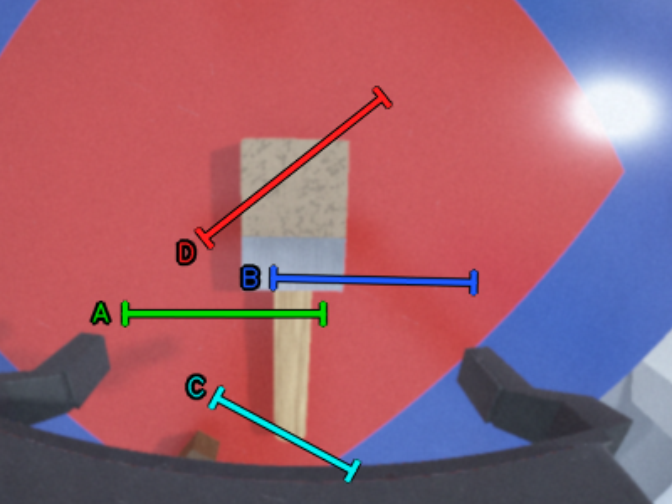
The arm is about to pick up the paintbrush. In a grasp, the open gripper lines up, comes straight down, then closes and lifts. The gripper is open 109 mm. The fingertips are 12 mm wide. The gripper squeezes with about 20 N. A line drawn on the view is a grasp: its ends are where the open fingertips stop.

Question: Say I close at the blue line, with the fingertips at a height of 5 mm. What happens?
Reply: A finger hits the paintbrush on the way in.
